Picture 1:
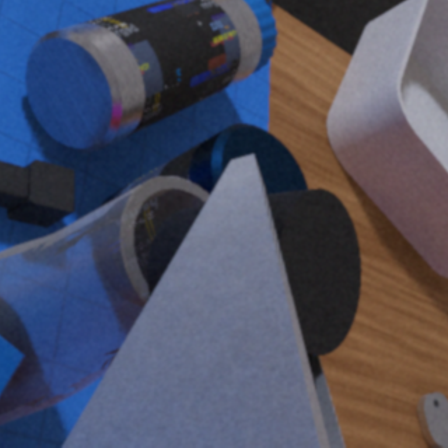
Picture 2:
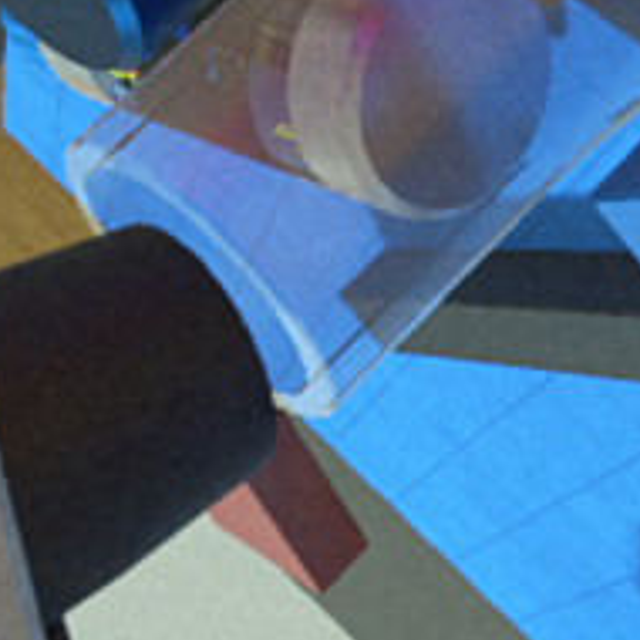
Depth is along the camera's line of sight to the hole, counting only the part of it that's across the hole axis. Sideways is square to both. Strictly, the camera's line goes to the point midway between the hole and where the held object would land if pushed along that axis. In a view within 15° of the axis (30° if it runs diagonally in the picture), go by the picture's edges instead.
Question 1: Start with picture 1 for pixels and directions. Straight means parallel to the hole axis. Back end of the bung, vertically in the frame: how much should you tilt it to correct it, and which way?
19°, up

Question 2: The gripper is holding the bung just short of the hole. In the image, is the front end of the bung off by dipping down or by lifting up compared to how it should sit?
up

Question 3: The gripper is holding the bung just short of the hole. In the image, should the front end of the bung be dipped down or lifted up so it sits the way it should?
down

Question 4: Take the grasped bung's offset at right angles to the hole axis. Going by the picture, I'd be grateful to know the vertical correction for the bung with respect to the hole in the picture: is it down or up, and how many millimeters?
Up, 4 mm

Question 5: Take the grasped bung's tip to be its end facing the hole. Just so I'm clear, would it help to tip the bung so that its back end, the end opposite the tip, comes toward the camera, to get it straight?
Yes

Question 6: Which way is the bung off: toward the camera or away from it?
Toward the camera, 9 mm.
